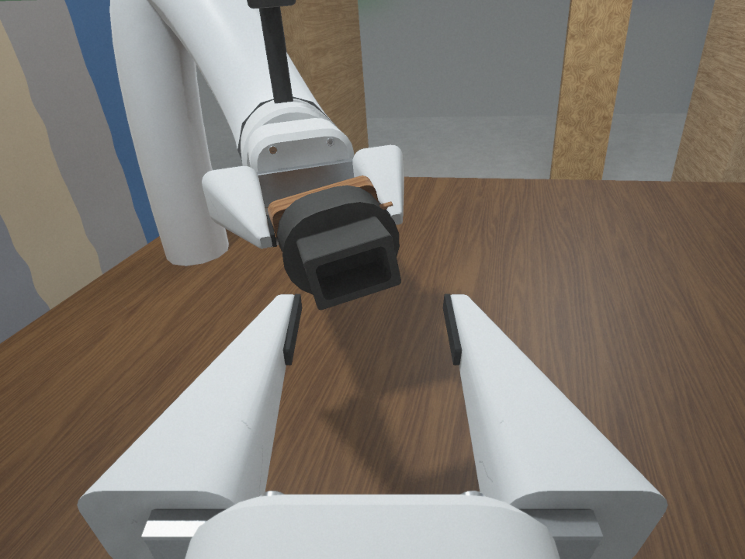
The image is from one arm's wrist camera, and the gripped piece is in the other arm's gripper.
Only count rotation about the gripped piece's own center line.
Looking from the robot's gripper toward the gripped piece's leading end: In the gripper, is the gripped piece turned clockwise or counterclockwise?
clockwise
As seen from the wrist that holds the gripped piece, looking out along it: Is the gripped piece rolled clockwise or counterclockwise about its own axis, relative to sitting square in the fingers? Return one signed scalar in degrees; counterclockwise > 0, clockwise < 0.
-8
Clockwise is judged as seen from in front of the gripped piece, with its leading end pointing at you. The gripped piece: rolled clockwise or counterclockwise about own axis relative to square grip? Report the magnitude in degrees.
counterclockwise, 8°
